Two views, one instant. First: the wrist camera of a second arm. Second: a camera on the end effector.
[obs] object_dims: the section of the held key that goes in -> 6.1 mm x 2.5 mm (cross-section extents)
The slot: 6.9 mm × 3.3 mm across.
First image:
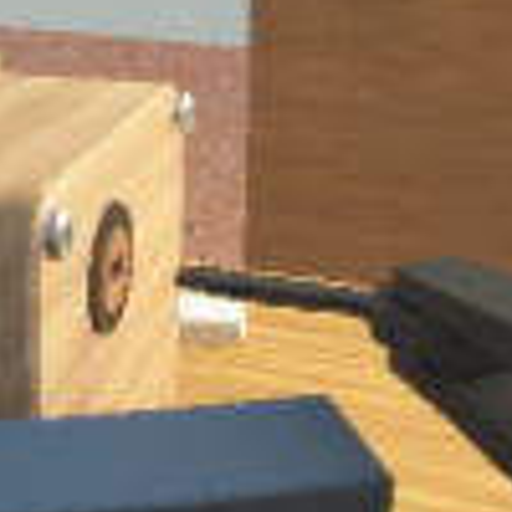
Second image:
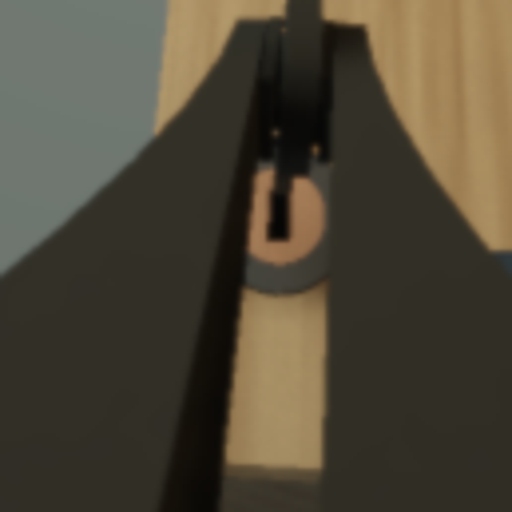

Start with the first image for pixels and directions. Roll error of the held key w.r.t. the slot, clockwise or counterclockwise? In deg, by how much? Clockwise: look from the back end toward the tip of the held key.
0 degrees

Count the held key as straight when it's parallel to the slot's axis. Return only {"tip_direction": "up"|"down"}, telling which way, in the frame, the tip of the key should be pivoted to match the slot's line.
{"tip_direction": "down"}

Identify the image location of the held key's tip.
(176, 276)

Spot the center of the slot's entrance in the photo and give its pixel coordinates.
(115, 268)

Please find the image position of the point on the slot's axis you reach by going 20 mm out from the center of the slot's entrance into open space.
(255, 282)

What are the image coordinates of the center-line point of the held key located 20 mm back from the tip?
(317, 299)

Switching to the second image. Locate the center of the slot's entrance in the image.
(279, 215)

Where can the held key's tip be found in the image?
(281, 187)

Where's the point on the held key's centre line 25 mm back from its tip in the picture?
(292, 107)

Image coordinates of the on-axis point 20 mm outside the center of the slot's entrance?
(276, 155)

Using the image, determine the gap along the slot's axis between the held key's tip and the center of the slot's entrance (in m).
0.0087 m

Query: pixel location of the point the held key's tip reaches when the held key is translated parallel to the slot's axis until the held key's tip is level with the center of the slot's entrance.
(282, 212)

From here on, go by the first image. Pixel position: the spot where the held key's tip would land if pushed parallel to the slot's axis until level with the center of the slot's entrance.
(116, 270)
